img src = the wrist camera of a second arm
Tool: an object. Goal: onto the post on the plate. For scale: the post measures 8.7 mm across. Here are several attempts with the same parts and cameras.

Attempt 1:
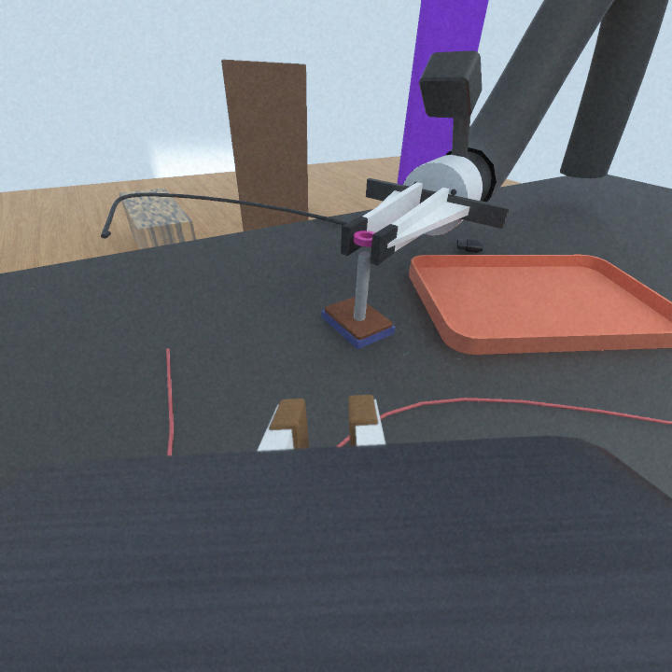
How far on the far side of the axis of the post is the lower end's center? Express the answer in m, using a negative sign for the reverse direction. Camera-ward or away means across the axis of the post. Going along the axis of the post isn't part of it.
0.000
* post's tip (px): (365, 253)

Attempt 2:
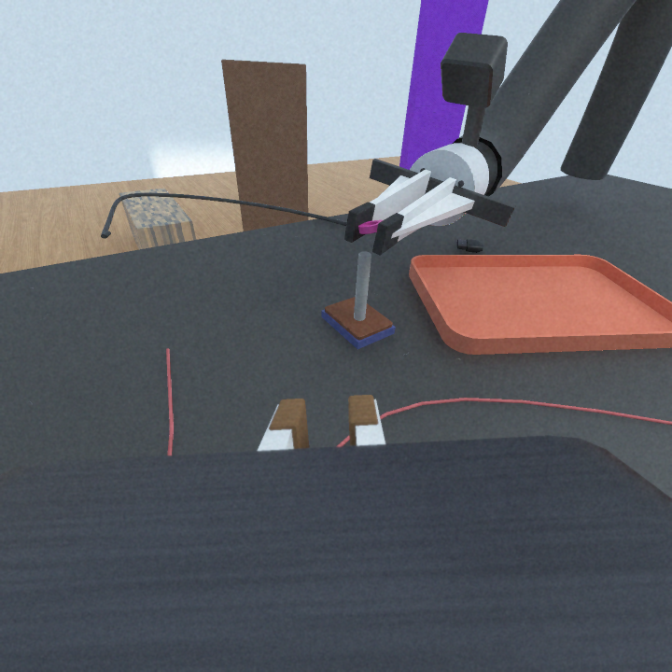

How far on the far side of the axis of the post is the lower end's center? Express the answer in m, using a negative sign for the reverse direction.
-0.003
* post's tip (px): (365, 253)

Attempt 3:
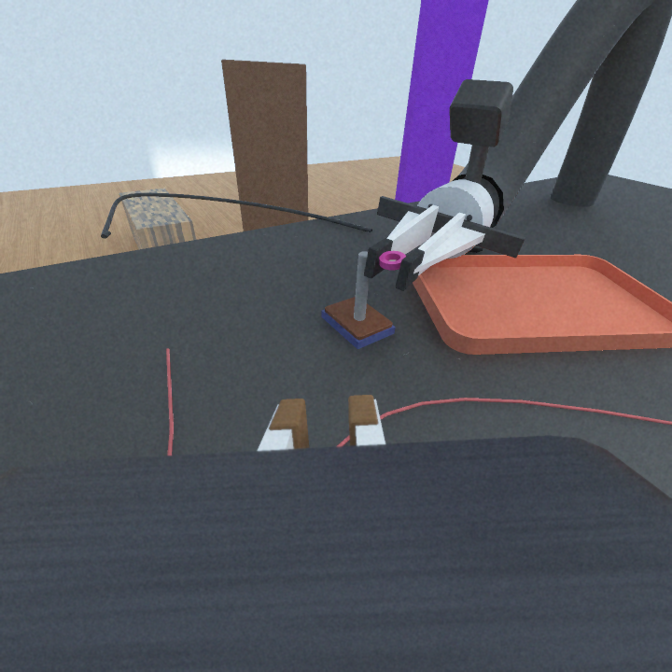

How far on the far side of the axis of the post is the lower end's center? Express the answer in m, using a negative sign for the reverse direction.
-0.015
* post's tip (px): (365, 253)

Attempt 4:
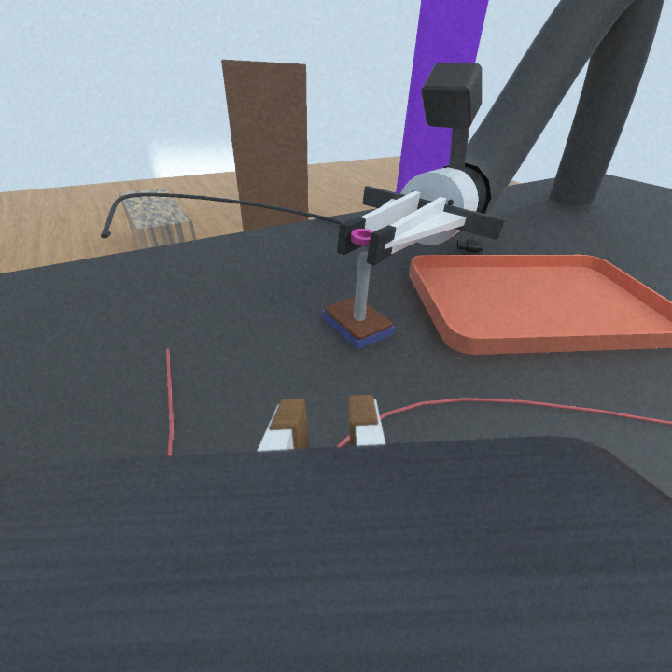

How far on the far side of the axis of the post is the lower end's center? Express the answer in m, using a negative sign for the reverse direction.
-0.004
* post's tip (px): (365, 253)
